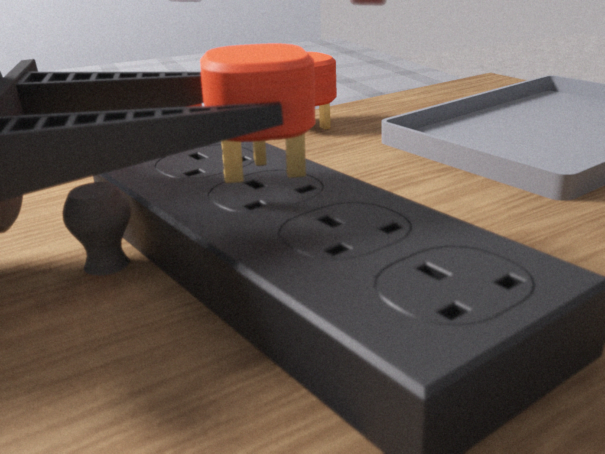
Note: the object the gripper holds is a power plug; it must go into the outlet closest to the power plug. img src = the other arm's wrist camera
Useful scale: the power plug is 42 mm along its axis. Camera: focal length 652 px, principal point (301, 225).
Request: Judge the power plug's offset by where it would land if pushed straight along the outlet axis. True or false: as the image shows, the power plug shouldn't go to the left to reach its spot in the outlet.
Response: True

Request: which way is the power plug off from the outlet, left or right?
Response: left

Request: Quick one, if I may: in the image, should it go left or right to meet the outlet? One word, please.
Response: right

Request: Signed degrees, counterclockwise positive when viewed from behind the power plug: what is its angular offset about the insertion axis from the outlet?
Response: -27

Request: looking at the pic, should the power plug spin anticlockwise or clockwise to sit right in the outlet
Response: anticlockwise
